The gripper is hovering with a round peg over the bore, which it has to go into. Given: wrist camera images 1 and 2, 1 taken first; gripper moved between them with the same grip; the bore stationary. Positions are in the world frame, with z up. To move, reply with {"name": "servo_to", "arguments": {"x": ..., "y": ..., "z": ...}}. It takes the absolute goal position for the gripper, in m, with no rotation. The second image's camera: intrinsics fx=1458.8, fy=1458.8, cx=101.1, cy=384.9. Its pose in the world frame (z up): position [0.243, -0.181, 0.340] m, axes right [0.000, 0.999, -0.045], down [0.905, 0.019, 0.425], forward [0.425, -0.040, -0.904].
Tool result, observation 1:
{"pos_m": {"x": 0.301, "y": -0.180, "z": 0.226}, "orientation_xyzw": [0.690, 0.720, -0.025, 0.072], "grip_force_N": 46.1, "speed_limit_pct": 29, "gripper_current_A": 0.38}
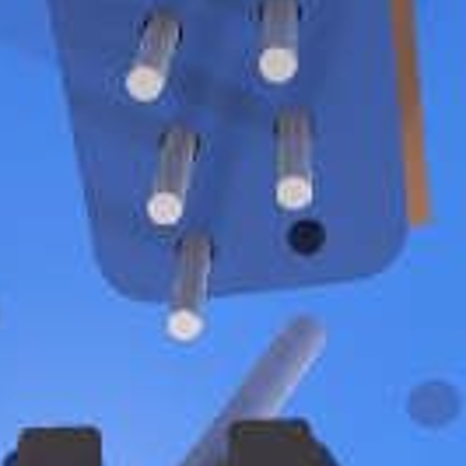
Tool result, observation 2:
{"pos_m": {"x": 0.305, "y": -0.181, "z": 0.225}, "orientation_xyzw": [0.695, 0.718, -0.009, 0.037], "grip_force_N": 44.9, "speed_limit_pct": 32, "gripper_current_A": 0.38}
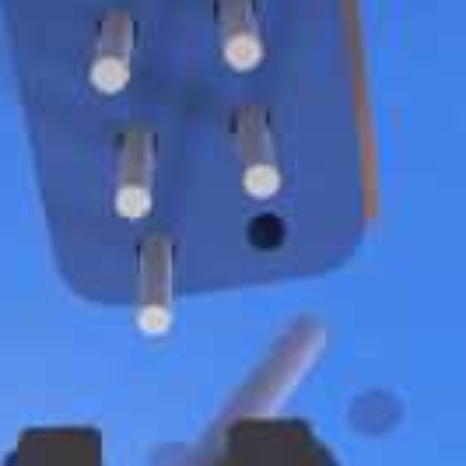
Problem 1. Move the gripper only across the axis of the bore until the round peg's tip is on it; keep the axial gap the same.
{"name": "servo_to", "arguments": {"x": 0.315, "y": -0.181, "z": 0.225}}
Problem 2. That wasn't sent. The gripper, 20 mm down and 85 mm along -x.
{"name": "servo_to", "arguments": {"x": 0.220, "y": -0.181, "z": 0.205}}
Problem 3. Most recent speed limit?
32%
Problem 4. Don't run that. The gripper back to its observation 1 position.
{"name": "servo_to", "arguments": {"x": 0.301, "y": -0.180, "z": 0.226}}
